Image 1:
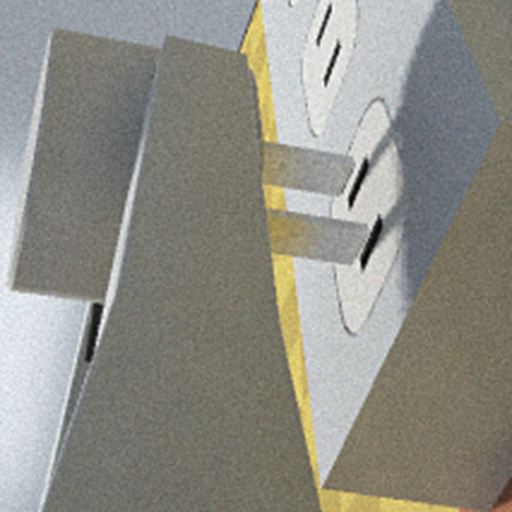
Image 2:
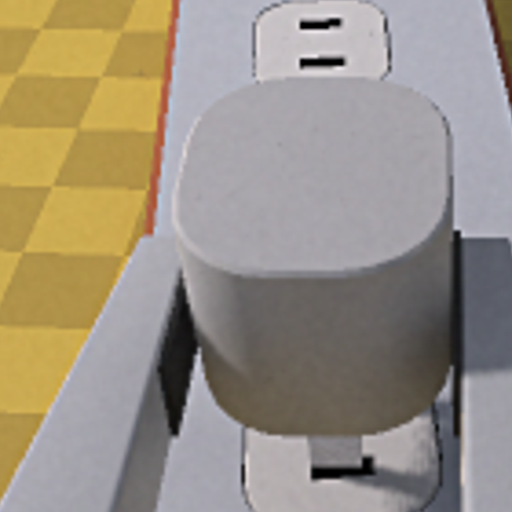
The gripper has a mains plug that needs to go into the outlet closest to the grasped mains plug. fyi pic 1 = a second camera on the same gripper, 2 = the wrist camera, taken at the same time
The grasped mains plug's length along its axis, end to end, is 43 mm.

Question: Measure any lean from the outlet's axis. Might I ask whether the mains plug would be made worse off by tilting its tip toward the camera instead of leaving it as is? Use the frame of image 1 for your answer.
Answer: No

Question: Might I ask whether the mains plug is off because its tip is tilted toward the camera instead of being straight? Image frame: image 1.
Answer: No

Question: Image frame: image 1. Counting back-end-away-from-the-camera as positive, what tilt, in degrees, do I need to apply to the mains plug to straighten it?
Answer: 2 degrees

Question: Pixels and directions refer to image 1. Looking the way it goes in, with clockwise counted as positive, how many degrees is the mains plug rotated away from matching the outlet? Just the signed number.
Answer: +6

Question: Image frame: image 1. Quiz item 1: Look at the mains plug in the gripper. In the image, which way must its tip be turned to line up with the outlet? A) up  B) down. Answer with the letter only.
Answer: B
